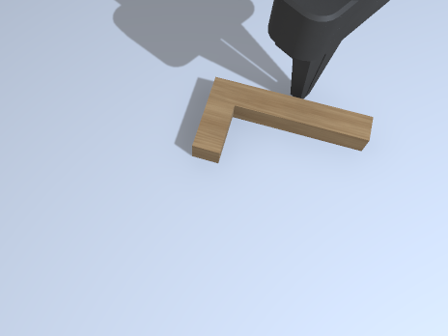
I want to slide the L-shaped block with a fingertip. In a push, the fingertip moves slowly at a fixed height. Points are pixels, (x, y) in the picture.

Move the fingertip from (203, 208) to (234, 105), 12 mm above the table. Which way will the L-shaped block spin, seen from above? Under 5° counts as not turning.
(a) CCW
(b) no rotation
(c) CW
c
